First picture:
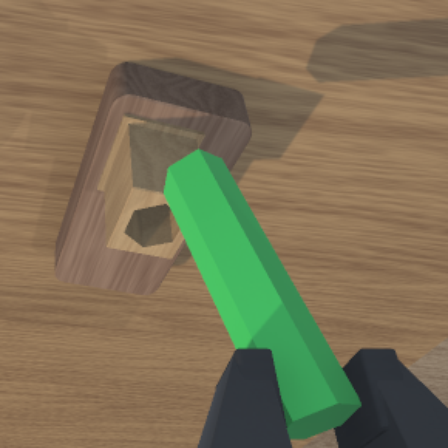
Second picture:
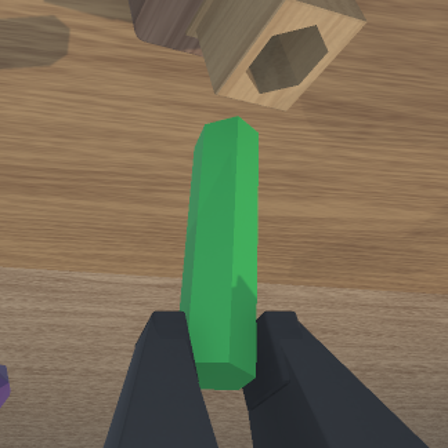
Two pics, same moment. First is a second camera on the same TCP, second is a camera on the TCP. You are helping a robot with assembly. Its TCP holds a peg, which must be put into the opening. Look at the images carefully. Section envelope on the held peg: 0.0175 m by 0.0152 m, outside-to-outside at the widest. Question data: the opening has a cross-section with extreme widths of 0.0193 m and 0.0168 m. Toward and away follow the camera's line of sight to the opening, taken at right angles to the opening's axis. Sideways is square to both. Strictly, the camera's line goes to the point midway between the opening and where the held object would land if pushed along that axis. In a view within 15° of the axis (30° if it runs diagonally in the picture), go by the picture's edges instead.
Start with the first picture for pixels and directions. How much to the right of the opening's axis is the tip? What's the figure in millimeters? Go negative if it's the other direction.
12.5
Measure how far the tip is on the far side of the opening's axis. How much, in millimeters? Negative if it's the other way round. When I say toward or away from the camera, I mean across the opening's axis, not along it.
-19.9
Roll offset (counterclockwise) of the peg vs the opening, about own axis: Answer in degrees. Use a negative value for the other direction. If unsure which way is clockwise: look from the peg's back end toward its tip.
14
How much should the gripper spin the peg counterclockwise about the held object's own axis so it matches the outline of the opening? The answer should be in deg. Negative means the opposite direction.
-14
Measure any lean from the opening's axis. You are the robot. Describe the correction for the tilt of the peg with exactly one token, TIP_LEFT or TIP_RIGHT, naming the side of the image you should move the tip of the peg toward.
TIP_RIGHT
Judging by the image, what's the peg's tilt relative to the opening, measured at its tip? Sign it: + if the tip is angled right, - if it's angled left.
-14°
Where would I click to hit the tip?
(192, 176)
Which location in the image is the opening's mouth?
(154, 226)
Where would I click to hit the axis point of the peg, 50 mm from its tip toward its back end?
(266, 320)
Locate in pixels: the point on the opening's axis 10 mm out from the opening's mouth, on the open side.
(156, 250)
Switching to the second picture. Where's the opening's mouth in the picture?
(286, 61)
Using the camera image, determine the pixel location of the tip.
(225, 140)
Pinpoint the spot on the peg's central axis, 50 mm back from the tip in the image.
(217, 280)
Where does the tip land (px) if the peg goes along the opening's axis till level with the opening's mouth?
(223, 132)
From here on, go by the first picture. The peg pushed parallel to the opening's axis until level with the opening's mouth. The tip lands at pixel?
(190, 167)
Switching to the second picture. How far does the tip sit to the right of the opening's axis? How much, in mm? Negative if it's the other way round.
-19.3
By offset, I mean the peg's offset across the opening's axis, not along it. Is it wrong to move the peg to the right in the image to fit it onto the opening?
No
